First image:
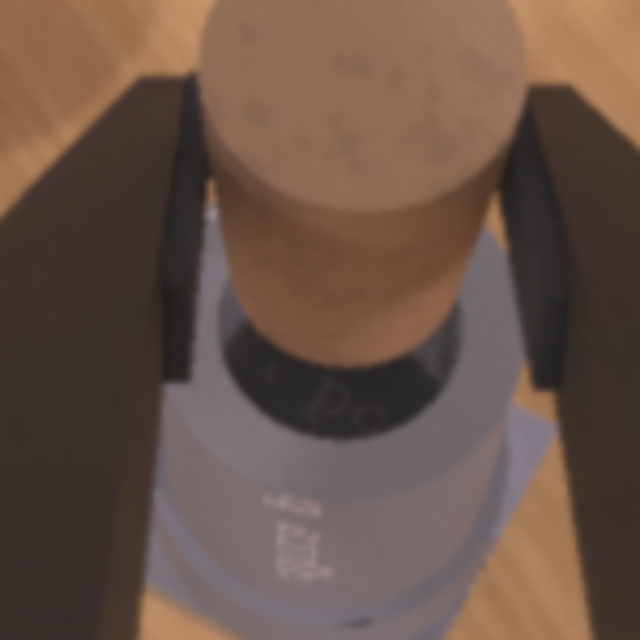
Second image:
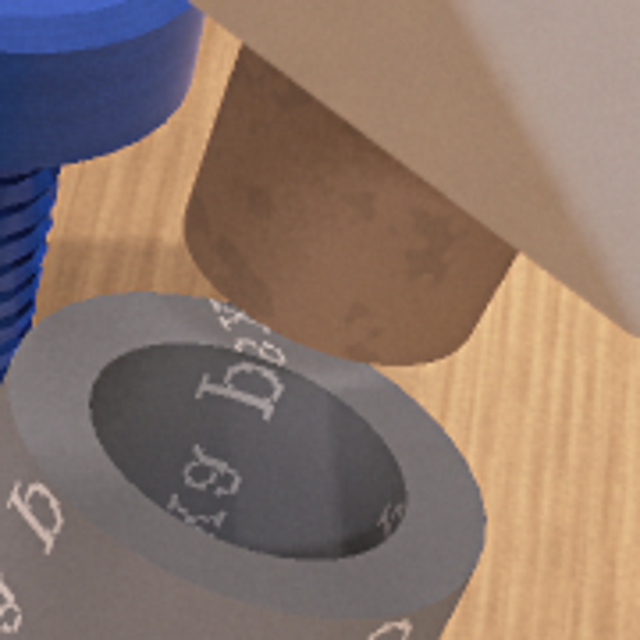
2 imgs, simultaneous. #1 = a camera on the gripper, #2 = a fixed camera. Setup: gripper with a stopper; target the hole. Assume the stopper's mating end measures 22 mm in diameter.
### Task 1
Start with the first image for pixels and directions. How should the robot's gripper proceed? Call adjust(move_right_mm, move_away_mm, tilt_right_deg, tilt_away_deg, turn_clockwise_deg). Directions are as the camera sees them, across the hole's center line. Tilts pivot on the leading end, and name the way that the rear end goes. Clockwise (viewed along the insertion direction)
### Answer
adjust(0.1, 0.0, 0, 0, 0)
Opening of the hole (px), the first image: (340, 323)
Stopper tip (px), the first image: (345, 255)
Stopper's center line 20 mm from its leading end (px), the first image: (355, 148)
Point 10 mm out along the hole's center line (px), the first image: (344, 279)
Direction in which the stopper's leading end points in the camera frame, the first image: [0.00, 0.43, 0.90]
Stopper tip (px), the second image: (329, 268)
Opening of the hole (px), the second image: (248, 448)
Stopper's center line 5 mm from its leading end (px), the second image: (357, 206)
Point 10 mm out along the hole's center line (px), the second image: (301, 330)
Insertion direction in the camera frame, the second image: [-0.28, 0.77, 0.58]
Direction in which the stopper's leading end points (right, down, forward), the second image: [-0.28, 0.77, 0.58]
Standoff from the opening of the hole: 15.1 mm
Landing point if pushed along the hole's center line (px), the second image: (247, 447)
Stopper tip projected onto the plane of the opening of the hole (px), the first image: (339, 323)
